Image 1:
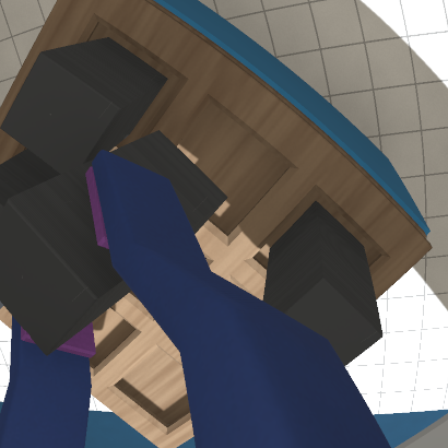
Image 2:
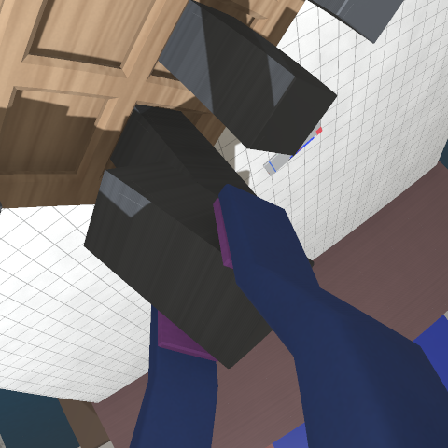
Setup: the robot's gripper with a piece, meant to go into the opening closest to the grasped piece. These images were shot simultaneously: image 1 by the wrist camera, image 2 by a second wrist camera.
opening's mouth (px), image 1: (219, 173)
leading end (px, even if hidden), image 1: (169, 193)
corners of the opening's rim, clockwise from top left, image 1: (209, 102), (289, 169), (226, 238), (152, 178)
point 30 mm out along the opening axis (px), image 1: (205, 209)
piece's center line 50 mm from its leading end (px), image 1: (32, 280)
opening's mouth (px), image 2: (51, 139)
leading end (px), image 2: (123, 201)
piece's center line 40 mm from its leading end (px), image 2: (237, 286)
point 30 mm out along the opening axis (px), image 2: (88, 203)
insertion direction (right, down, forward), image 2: [-0.47, -0.75, 0.46]
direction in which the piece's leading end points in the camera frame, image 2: [-0.71, -0.57, 0.42]
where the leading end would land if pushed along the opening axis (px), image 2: (80, 135)
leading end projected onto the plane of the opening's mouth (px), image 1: (191, 158)
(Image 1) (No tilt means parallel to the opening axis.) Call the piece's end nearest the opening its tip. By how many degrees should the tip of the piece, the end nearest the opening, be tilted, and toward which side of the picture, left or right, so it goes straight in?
15° to the left
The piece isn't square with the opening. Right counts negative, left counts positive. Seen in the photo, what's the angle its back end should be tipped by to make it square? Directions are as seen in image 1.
-15°
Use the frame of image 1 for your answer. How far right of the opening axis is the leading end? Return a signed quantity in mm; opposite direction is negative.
-9.9
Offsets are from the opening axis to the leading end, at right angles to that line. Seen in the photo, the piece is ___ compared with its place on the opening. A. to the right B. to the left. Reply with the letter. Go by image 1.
B
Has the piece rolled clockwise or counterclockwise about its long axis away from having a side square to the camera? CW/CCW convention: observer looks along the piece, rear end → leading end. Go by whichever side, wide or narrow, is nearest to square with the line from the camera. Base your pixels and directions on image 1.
counterclockwise
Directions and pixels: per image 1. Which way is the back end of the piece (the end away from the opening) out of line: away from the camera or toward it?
Away from the camera
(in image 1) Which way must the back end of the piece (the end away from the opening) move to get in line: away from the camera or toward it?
Toward it
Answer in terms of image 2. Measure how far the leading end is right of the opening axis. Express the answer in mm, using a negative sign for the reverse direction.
+8.4
